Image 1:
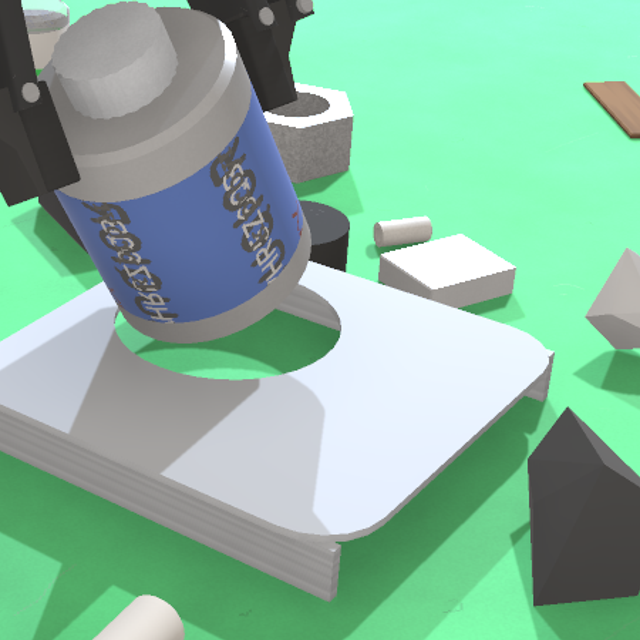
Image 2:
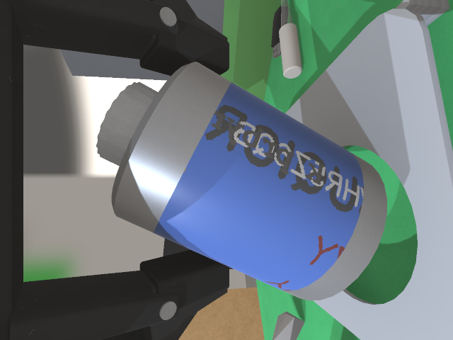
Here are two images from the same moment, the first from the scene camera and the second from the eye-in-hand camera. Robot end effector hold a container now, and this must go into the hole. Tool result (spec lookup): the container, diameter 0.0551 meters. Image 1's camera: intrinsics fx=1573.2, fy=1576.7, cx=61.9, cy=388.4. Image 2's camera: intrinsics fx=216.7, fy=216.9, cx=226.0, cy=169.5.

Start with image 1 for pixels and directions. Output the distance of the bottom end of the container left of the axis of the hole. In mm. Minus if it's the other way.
4
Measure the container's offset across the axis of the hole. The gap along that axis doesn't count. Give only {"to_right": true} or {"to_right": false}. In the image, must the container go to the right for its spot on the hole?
{"to_right": true}
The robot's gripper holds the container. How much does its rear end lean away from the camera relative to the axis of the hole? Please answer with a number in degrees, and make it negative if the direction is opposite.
-19
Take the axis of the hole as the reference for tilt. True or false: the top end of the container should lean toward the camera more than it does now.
False
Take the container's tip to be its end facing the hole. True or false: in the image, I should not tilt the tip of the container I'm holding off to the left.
False
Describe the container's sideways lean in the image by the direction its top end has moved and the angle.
Left, 20°
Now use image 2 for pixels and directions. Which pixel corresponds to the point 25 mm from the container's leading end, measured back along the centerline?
(265, 194)
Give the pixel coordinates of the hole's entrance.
(344, 218)
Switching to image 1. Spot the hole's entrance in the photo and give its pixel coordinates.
(227, 321)
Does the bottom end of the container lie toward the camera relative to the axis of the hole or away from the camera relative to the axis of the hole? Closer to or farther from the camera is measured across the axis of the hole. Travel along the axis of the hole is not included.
Away
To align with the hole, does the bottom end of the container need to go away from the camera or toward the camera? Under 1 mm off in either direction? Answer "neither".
Toward
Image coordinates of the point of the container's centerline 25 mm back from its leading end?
(183, 204)
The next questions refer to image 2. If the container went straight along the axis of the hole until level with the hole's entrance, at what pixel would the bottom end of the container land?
(354, 222)
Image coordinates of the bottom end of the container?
(321, 223)
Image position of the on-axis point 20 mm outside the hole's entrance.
(299, 220)
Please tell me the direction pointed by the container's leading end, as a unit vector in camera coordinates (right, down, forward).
[0.88, 0.46, 0.15]
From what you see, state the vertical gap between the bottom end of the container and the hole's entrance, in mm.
14
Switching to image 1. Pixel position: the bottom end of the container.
(213, 268)
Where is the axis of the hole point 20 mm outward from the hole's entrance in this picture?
(229, 255)
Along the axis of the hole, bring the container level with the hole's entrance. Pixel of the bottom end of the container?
(212, 313)
